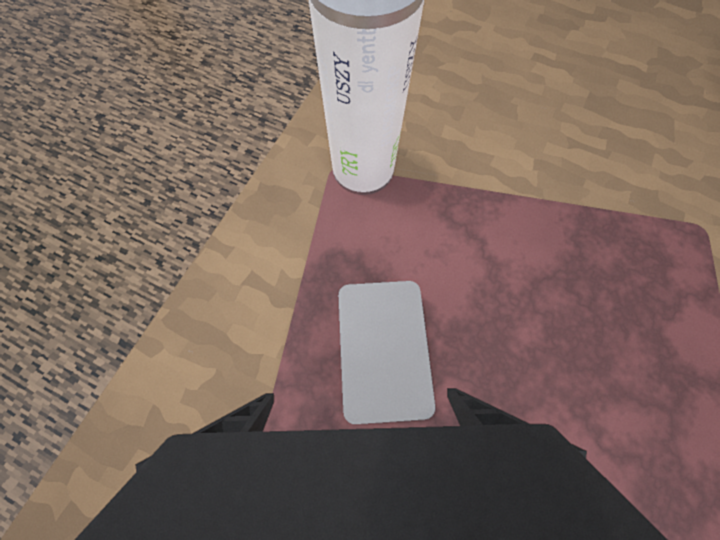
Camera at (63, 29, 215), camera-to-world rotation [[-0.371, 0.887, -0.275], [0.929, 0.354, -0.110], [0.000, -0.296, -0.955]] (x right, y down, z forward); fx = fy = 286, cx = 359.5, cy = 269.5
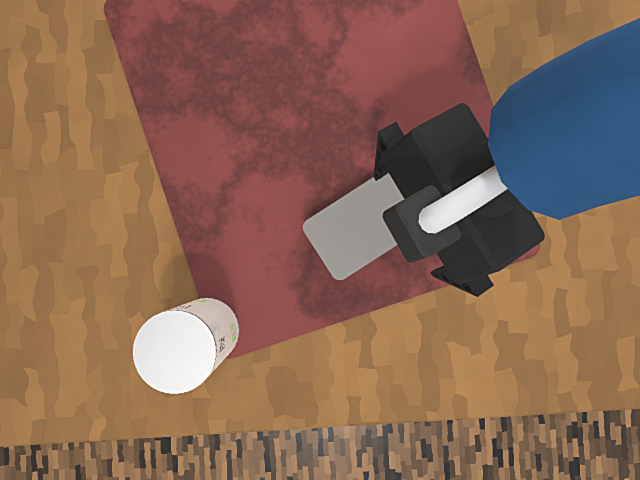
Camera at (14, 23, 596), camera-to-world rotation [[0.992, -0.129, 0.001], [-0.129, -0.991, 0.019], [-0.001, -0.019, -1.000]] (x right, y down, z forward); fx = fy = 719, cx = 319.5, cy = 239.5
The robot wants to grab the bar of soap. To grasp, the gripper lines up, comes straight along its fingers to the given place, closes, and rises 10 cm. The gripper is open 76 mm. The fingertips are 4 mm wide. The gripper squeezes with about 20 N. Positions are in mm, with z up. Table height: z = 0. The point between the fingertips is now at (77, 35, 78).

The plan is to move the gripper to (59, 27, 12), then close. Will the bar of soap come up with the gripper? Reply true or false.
false

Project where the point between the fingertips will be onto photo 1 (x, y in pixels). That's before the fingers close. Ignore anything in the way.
(358, 350)

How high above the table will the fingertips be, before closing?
12 mm
